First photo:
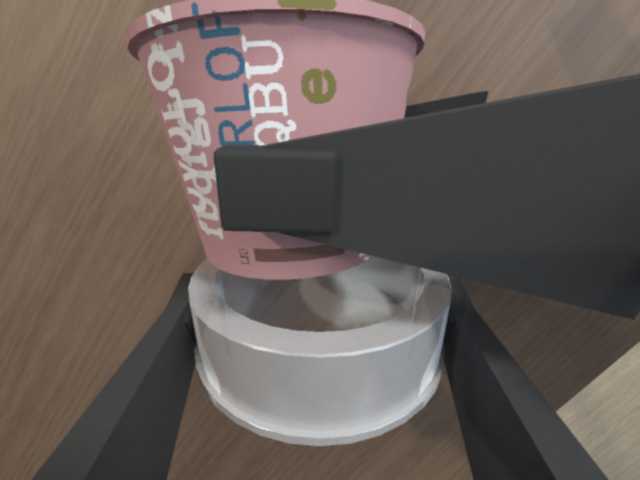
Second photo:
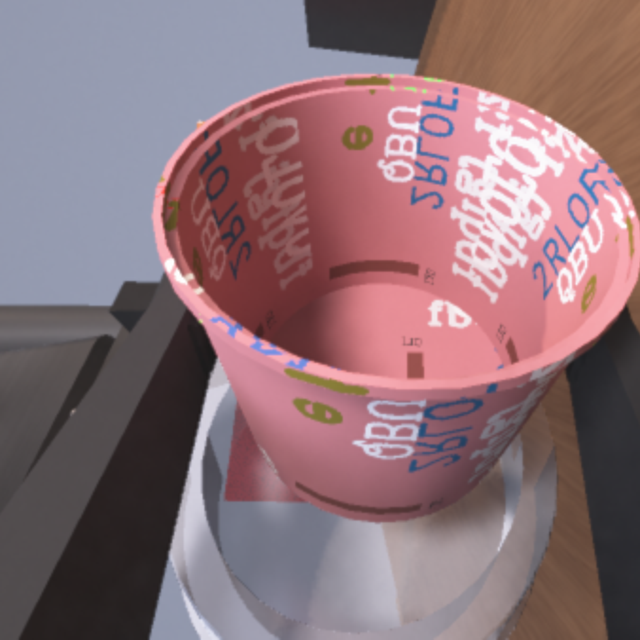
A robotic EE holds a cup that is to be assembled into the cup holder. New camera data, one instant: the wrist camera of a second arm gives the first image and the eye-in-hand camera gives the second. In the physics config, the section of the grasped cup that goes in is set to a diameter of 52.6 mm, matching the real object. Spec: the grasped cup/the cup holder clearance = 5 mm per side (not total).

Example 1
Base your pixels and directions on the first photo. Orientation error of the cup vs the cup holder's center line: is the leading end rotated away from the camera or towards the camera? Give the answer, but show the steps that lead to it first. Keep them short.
Leading end at [295, 239]
50 mm back along its center line: [282, 55]
If it were straight, that would be at [289, 53]
The difference has a component of 1.4 px away from the camera
At about 0.86 px/mm, that's 1.4 / 0.86 = 1.6 mm
Its tail end leans asin(1.6 / 50) = 2° that way, so its leading end points towards the camera
Answer: Towards
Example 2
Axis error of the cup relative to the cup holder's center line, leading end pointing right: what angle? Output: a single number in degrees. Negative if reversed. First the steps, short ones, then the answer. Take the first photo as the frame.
Leading end at [295, 239]
50 mm back along its center line: [282, 55]
If it were straight, that would be at [289, 53]
The difference has a component of 6.8 px left
At about 3.99 px/mm, that's 6.8 / 3.99 = 1.7 mm
Its tail end leans asin(1.7 / 50) = 2° that way, so its leading end points right
Answer: +2
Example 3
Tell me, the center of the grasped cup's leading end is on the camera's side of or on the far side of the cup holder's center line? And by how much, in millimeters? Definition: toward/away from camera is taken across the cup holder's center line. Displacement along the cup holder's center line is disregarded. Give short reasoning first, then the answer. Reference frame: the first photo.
The first photo: leading end at [295, 239], cup holder at [320, 265]
The second photo: leading end at [383, 381], cup holder at [366, 436]
Let g be the gap along the axis, d the offset away from the first photo's camera, and s the offset to the right in the first photo
s ≈ -7.6 mm
In the first photo it looks 8.1 mm out along the axis: 0.89 g + 0.45 d + 0.02 s = 8.1
In the second photo it looks 3.1 mm across the axis (right is positive): 1.0 d + 0.01 s = 3.1
Solving: g = 7.7 mm, d = 3.2 mm
Answer: Far side, 3.2 mm
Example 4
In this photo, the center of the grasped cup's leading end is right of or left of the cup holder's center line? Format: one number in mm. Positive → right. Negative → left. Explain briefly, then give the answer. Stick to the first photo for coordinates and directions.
Leading end at [295, 239], cup holder at [320, 265]
Gap along the axis ≈ 7.7 mm
Pushed straight in, it lands at [296, 262]
Its miss has a component of 23.8 px left
Scale that way ≈ 3.15 px/mm
Offset = 23.8 / 3.15 = 7.6 mm
Answer: -7.6
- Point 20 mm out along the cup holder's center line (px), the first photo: [320, 203]
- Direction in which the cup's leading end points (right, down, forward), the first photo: [0.04, 0.94, 0.35]
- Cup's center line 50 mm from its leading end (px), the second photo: [405, 185]
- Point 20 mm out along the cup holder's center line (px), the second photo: [368, 381]
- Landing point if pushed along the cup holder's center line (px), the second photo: [382, 401]
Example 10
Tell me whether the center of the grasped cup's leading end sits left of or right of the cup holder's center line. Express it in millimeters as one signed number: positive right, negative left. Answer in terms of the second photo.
+2.9
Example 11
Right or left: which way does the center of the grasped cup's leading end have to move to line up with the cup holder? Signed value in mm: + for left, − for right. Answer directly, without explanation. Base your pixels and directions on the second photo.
+2.9
